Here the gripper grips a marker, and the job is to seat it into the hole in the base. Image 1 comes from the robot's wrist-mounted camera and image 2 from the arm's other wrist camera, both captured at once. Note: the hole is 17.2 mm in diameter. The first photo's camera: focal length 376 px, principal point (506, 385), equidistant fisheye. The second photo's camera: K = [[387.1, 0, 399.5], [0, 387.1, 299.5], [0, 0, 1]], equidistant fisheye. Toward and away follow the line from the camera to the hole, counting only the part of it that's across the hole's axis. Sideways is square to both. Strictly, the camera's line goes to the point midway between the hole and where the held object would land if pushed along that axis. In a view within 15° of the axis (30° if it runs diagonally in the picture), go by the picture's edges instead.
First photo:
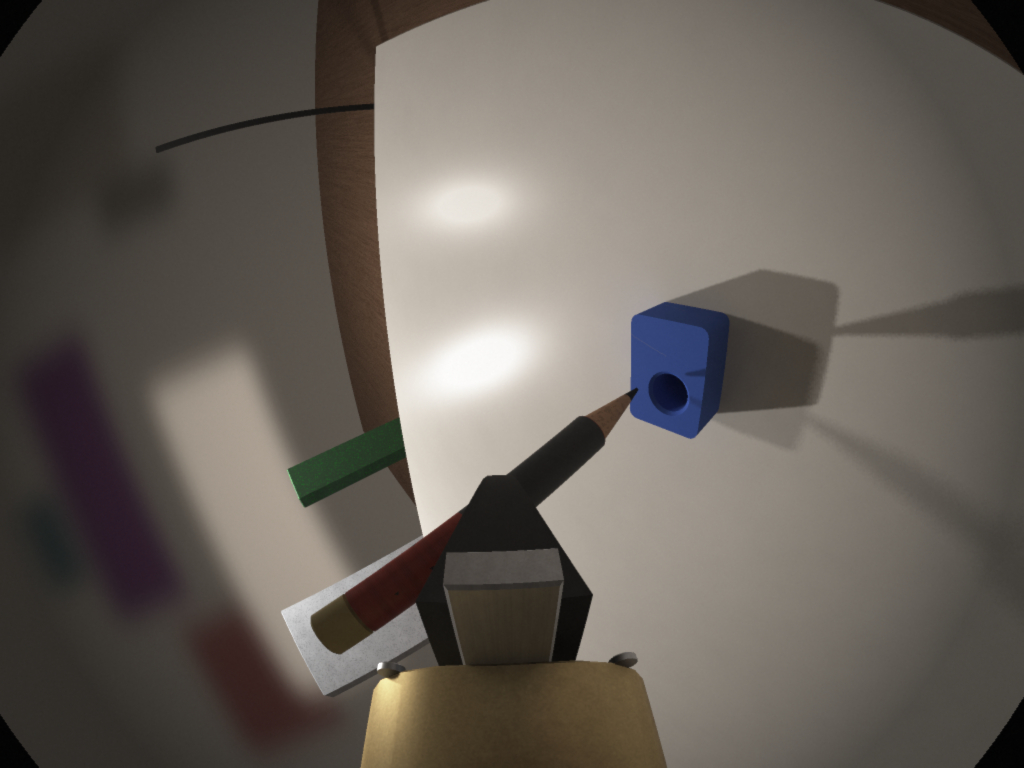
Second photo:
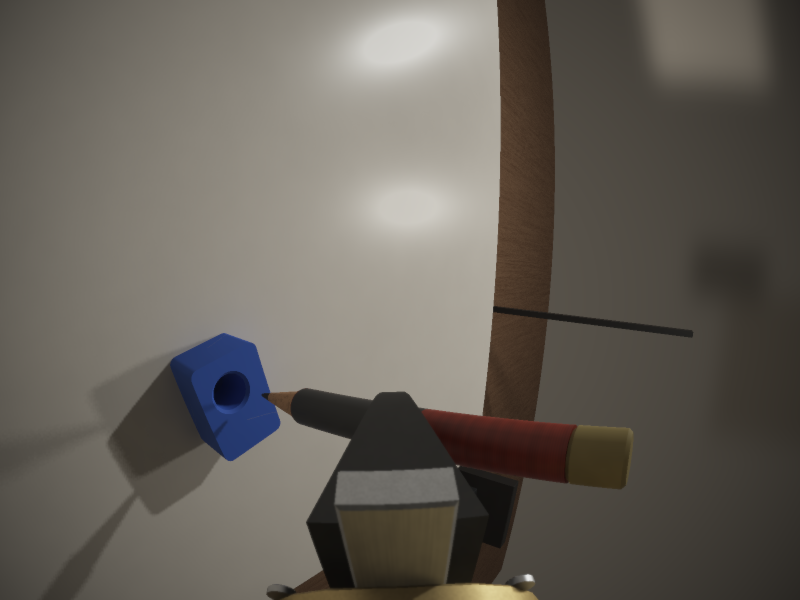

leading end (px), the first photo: (636, 389)
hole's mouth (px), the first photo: (668, 394)
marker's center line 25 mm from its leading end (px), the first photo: (600, 423)
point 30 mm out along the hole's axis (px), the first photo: (629, 425)
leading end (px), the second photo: (262, 394)
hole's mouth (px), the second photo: (231, 392)
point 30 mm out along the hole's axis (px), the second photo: (270, 414)
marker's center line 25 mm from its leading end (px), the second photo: (295, 404)
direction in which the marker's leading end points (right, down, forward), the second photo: [-0.79, 0.04, 0.62]
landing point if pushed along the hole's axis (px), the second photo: (250, 388)
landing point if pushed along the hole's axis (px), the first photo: (649, 380)
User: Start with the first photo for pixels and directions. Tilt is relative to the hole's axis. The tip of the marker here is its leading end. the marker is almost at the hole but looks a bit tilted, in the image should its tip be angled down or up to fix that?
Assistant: its tip should be angled down.
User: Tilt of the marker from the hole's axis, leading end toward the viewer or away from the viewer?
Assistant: toward
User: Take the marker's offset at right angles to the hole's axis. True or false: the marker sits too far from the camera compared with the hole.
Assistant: True
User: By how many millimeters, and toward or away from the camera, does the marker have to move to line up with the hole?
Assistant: 4.1 mm toward the camera.
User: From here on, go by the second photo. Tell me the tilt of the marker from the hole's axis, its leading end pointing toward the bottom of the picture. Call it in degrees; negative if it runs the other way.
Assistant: +6
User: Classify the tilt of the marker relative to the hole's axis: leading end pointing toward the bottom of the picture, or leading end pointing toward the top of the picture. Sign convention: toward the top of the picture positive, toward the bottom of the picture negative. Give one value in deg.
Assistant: -6
